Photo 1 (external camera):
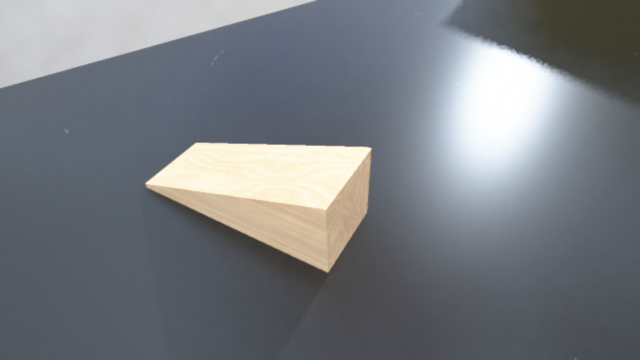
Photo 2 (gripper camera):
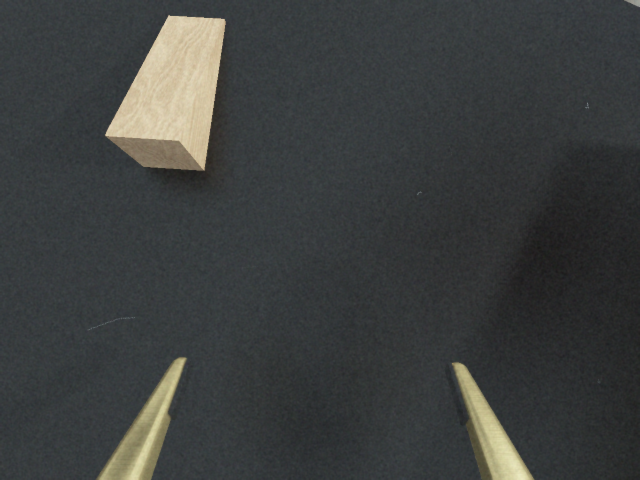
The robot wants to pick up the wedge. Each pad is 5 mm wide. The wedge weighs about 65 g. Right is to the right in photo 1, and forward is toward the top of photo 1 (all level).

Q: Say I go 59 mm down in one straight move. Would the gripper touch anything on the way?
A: No.
